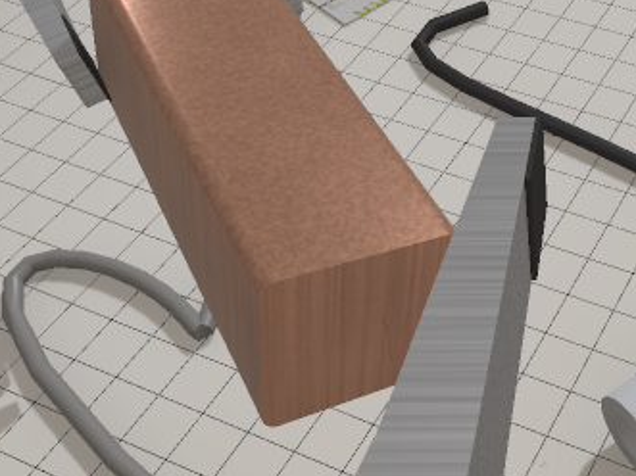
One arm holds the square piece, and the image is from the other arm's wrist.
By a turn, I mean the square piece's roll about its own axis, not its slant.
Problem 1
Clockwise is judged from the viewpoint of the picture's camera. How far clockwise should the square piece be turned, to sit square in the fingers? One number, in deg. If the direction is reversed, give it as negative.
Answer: -20
